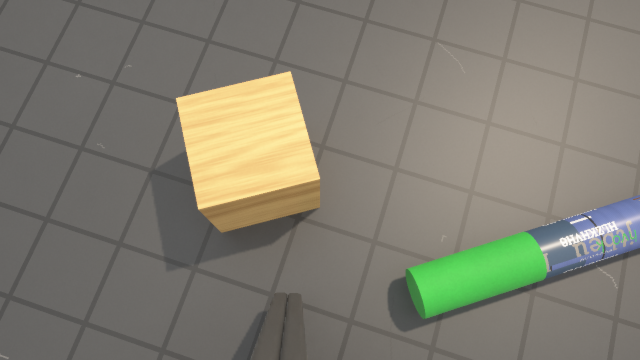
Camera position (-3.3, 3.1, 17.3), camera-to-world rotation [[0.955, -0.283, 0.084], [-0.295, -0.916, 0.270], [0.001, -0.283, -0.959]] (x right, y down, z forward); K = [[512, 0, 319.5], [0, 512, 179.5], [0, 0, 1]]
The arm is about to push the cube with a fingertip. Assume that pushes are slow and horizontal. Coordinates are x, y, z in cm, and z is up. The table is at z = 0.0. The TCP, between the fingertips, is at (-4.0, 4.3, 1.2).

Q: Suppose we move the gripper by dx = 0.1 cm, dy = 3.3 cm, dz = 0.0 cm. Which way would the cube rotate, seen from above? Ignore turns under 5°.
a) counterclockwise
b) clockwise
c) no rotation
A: c

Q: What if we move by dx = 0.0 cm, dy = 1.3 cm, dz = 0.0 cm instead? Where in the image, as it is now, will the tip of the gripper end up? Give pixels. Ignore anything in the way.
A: (275, 256)

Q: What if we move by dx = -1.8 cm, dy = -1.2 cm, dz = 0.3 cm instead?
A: (238, 356)
